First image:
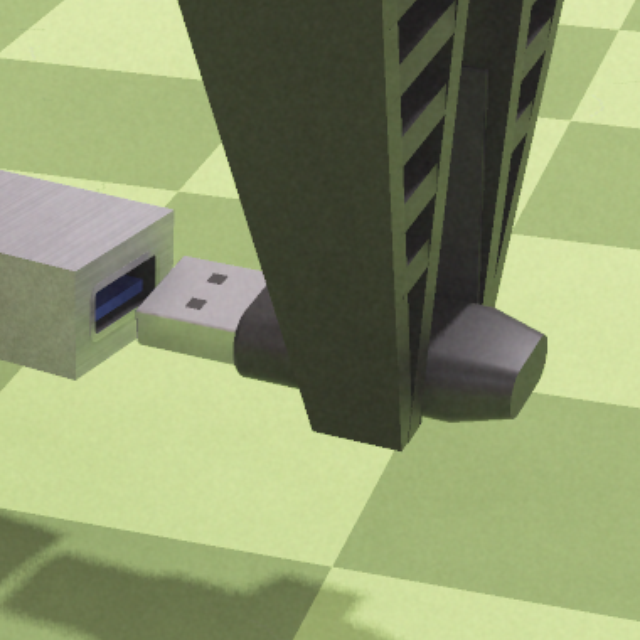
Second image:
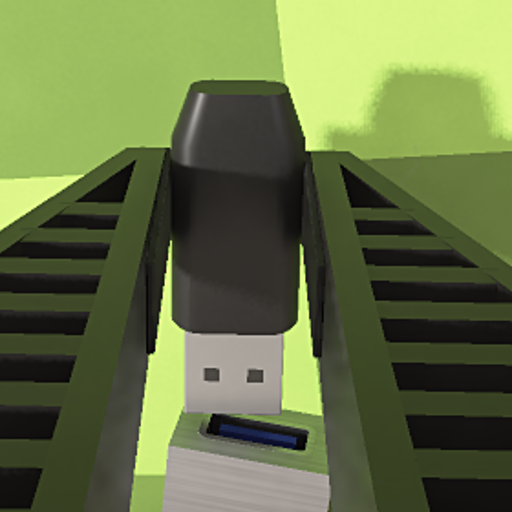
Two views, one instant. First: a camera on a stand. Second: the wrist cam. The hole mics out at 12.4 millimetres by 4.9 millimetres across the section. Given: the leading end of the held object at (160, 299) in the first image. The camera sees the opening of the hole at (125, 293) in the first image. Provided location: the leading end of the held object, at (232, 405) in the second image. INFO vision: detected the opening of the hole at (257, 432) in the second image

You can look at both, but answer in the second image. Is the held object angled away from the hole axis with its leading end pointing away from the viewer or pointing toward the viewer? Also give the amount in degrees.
0°
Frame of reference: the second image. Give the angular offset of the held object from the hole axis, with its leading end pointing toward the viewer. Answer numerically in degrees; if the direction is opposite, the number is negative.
0
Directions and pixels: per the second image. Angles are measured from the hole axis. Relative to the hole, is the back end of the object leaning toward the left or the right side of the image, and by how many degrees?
Toward the left side, 5 degrees
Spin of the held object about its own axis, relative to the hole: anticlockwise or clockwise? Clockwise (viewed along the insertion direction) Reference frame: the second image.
Anticlockwise
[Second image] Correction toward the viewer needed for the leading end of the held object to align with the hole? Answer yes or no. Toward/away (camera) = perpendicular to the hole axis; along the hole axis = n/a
Yes
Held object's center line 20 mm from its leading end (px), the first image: (331, 335)
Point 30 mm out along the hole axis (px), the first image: (377, 357)
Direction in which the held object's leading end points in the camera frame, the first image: [-0.87, -0.25, 0.42]
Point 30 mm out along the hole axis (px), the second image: (285, 212)
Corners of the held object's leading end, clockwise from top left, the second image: (185, 395), (280, 397), (281, 416), (183, 414)
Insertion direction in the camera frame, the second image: [-0.09, 0.92, 0.39]
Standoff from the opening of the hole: 2.2 mm
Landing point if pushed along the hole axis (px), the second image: (231, 420)
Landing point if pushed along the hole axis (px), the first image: (142, 294)
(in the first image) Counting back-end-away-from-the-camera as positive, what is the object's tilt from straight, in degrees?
4 degrees
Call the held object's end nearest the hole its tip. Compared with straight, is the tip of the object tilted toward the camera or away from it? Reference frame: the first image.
The tip is tilted 4° toward the camera.
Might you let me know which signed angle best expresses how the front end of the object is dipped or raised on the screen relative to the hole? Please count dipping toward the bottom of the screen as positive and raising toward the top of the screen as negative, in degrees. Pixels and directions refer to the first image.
+2°
